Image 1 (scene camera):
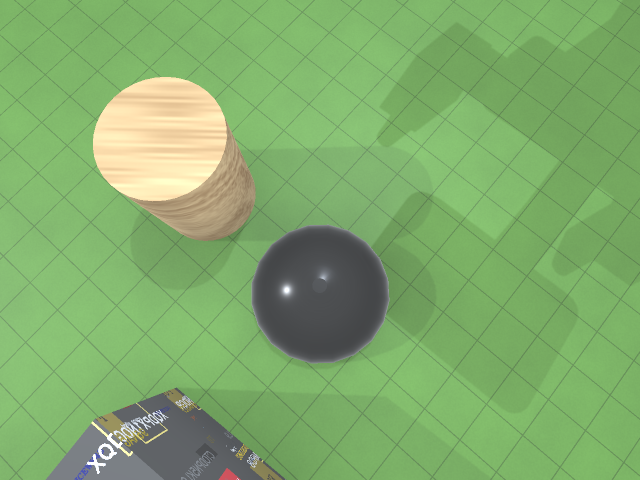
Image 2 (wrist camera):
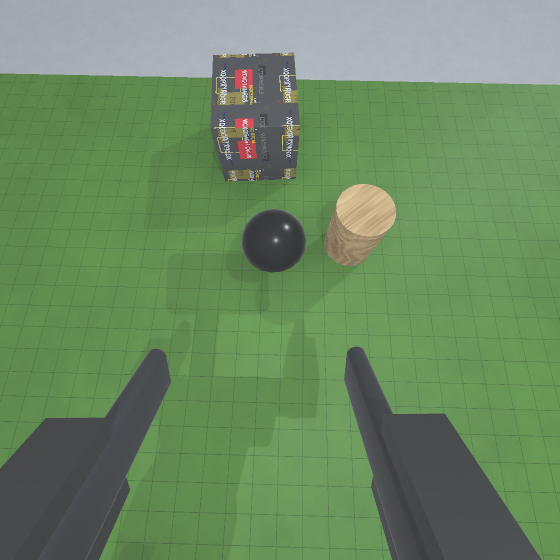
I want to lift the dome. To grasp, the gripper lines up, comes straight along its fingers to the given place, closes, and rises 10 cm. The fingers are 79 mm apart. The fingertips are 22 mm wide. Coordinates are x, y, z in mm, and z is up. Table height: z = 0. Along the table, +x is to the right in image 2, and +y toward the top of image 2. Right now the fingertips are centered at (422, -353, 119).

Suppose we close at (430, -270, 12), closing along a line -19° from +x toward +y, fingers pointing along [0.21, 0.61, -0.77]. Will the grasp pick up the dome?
No
